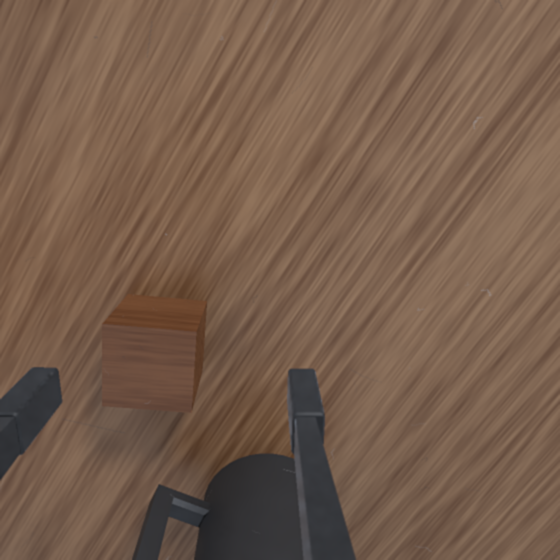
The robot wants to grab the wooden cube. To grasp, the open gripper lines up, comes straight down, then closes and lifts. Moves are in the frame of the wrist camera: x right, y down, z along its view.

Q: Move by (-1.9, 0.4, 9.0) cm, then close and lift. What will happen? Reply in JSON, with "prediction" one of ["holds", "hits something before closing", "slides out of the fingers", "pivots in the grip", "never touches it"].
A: {"prediction": "holds"}

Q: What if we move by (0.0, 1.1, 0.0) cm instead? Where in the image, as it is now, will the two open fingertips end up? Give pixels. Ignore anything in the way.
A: (61, 423) and (287, 424)

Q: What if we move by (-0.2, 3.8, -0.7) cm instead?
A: (43, 529) and (282, 527)
